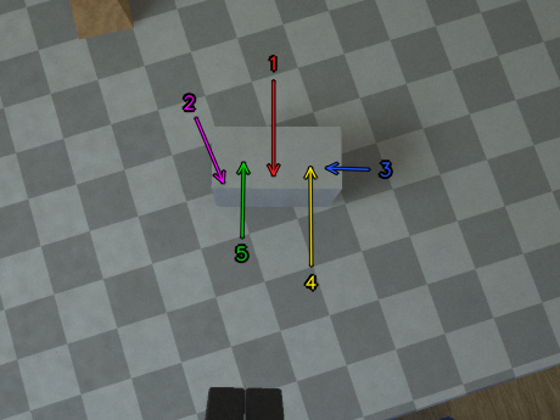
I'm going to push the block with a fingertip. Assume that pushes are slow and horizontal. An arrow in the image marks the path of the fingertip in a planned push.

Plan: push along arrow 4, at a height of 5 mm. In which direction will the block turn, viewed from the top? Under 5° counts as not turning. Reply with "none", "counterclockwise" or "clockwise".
counterclockwise
